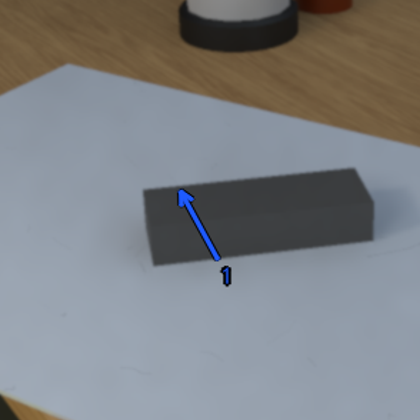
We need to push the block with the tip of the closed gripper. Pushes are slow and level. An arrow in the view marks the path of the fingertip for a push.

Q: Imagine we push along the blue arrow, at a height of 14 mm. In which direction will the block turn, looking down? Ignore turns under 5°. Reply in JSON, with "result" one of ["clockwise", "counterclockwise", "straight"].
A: {"result": "clockwise"}
